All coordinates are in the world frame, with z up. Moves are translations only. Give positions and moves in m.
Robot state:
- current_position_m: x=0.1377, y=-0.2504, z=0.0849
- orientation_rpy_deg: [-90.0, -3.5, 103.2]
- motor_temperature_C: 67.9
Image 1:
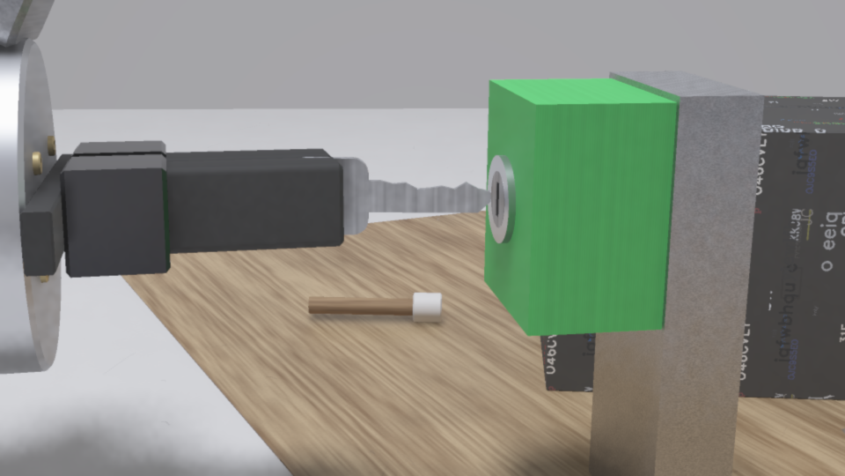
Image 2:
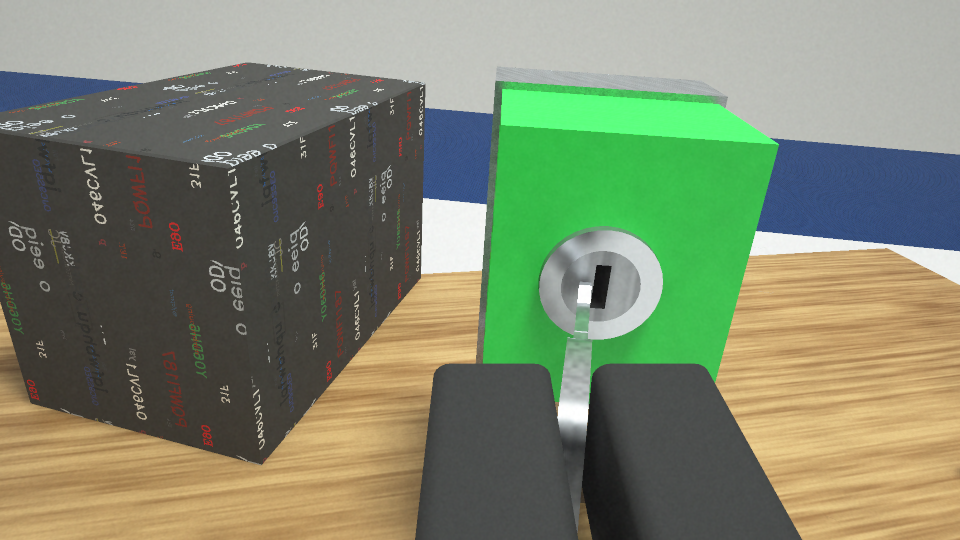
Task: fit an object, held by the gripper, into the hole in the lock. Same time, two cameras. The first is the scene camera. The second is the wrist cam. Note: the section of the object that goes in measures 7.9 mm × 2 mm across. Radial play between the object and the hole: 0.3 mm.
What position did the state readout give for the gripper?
x=0.1377, y=-0.2504, z=0.0849
